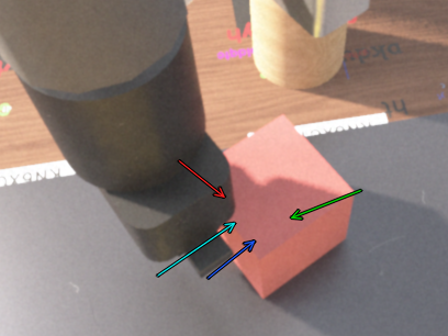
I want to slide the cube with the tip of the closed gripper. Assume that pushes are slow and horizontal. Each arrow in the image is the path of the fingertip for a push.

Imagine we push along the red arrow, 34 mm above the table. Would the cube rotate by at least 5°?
Yes
